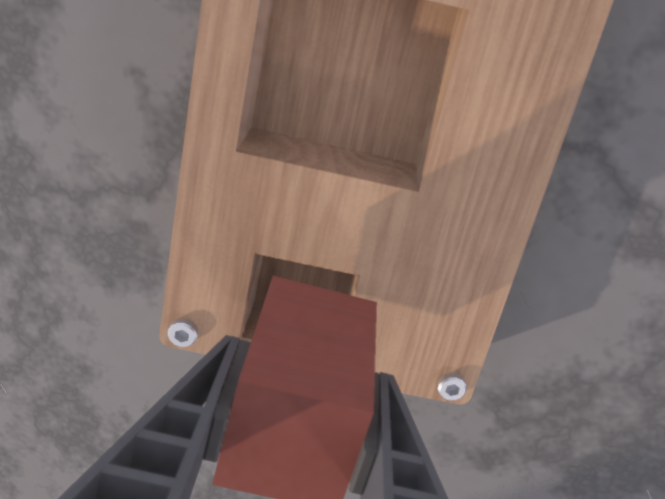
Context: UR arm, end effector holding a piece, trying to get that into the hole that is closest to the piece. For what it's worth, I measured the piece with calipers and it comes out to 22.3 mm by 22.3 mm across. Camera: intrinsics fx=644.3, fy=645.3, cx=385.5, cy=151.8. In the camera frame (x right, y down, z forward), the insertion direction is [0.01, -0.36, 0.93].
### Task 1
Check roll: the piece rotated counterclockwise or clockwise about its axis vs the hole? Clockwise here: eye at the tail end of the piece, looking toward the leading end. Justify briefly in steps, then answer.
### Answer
Across its leading end, its midline runs from (261,320) to (362,345)
Matched to the hole, that would run from (260,322) to (363,342)
So it's rolled about 3° clockwise
Answer: clockwise

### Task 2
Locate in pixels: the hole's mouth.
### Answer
(298,308)

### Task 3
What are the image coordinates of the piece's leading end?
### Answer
(312,332)

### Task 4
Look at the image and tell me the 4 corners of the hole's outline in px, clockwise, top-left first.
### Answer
(256,254), (358,276), (337,357), (241,338)

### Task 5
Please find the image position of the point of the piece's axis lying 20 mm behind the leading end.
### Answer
(300,397)

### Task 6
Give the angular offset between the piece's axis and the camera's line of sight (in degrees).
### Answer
36

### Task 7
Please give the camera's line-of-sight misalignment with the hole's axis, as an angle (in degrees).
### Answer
36

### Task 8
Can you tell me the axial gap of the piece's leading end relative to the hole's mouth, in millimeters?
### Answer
8.3

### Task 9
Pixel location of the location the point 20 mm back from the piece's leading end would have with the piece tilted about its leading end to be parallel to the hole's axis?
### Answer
(299,400)

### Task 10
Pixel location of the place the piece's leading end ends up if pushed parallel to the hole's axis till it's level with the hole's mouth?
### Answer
(317,309)

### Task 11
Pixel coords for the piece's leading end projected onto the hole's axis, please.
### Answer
(292,331)

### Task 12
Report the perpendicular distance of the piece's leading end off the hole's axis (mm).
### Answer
4.2
